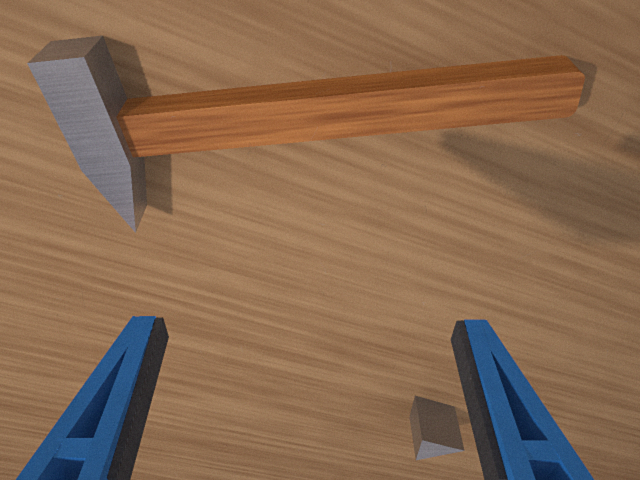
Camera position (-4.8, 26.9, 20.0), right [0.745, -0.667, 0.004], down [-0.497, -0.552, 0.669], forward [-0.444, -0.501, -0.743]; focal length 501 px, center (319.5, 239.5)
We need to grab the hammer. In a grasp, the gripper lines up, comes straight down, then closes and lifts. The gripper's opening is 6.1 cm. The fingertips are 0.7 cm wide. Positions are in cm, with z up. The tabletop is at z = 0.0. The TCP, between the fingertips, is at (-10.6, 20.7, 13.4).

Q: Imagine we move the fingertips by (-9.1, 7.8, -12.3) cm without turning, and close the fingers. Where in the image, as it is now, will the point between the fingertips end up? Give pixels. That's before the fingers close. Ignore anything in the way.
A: (11, 85)

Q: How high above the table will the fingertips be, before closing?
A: 1.0 cm

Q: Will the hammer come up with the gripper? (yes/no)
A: no
